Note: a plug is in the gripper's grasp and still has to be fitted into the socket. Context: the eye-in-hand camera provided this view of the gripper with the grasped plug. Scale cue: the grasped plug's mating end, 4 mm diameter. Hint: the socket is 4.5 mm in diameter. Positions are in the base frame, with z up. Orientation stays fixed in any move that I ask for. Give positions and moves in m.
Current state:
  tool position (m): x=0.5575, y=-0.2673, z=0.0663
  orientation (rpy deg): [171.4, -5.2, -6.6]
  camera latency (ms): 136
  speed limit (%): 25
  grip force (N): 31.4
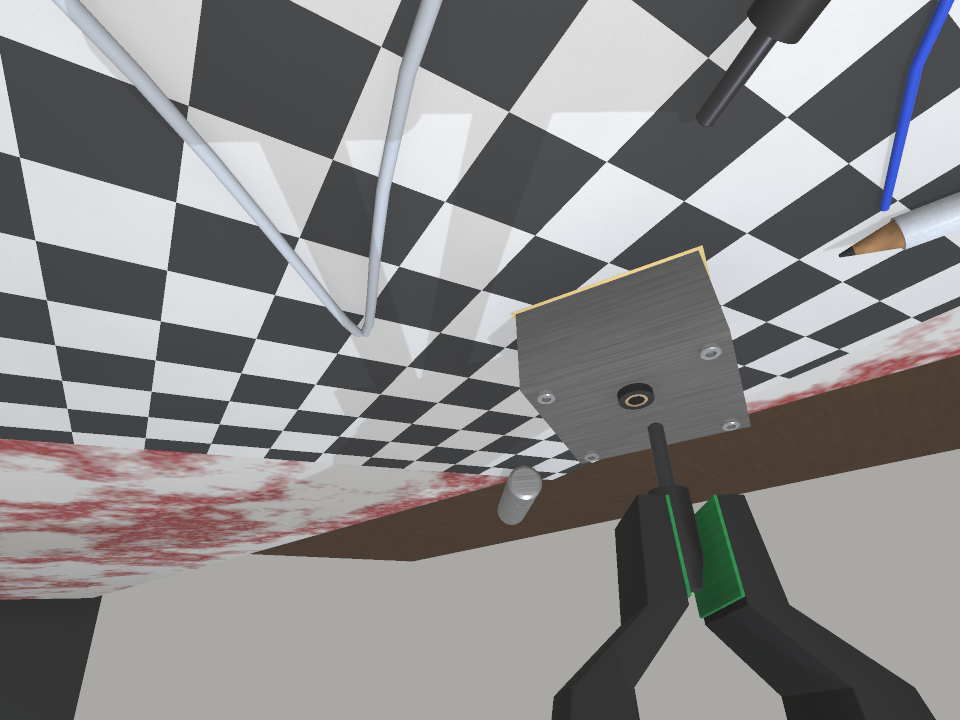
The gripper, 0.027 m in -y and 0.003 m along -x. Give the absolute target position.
x=0.5545, y=-0.2943, z=0.0663
